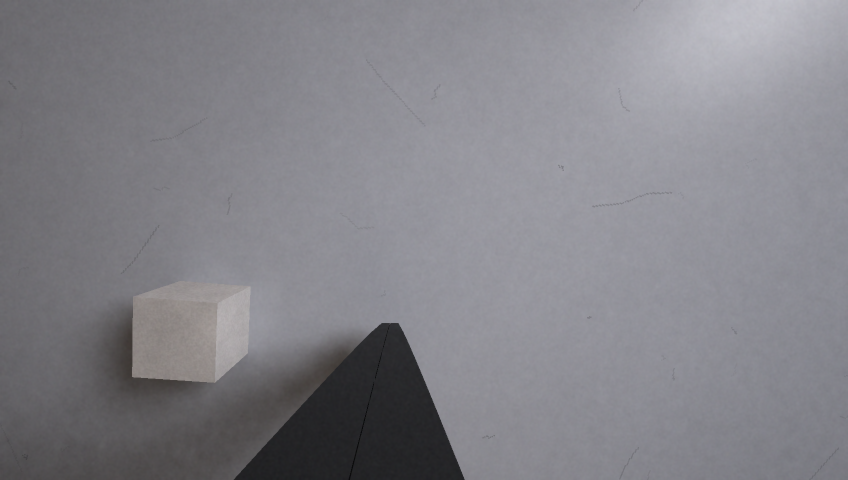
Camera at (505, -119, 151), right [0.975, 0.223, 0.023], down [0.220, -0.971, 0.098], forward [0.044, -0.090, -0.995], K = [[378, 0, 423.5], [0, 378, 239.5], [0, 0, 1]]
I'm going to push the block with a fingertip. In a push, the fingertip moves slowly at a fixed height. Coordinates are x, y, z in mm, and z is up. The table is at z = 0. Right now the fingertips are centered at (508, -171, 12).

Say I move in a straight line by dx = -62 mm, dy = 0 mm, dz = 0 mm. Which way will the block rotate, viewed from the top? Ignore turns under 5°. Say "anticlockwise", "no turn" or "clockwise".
anticlockwise
